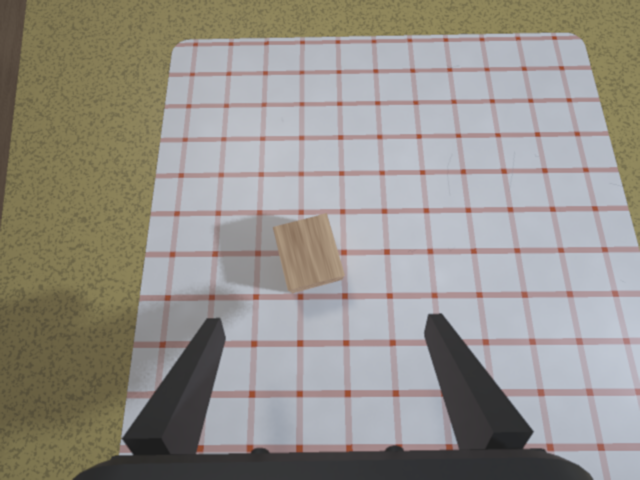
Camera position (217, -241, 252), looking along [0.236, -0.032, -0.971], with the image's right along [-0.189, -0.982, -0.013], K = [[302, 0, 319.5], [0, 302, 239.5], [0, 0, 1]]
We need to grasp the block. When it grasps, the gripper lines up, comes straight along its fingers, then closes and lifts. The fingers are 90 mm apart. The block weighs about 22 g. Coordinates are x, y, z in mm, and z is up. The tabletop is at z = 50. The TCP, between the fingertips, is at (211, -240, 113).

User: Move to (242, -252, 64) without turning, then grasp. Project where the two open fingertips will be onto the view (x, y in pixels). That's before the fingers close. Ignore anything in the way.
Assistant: (261, 270) and (404, 267)

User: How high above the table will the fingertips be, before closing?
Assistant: 14 mm

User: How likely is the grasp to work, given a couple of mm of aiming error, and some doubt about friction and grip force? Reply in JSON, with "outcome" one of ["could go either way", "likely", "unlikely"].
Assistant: {"outcome": "likely"}

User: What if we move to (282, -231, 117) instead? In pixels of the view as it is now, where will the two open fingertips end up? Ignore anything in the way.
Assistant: (185, 184) and (369, 179)

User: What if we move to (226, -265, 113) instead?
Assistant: (273, 285) and (469, 280)
